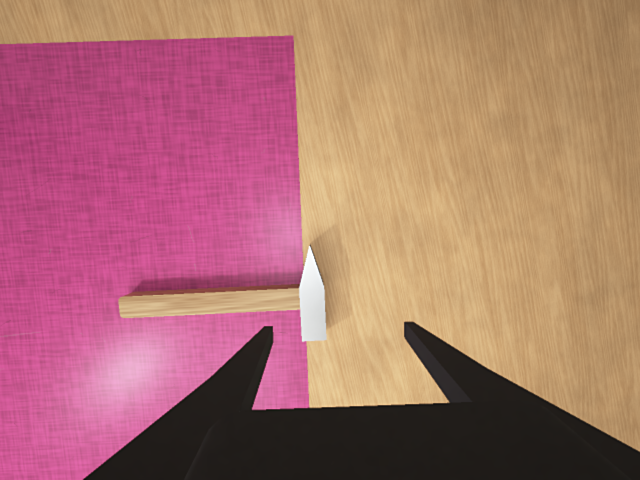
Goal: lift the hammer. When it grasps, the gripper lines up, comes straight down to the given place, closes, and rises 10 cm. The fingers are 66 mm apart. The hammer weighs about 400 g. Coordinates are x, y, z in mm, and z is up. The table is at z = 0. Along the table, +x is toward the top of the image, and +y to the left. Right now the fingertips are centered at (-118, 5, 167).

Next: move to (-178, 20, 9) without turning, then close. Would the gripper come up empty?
No.

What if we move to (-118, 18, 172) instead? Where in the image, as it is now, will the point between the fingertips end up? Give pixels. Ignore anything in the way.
(312, 335)

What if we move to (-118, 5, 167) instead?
(338, 331)
